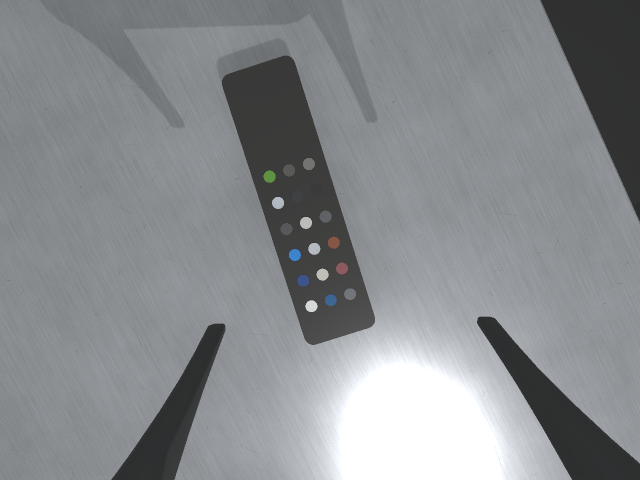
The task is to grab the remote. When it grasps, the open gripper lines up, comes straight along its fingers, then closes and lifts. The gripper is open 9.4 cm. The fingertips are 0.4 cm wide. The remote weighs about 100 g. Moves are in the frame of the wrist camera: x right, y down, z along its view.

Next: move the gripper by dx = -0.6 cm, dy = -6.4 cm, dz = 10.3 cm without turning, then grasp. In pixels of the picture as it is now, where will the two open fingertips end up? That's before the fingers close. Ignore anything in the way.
[251, 188] and [406, 184]

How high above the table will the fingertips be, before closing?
0.8 cm

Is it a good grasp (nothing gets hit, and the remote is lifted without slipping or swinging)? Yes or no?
Yes

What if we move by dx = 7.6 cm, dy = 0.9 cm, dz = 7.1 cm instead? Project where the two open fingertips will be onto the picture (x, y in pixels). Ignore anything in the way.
[396, 317] and [572, 313]

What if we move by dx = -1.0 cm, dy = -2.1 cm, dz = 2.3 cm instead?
[214, 267] and [435, 261]
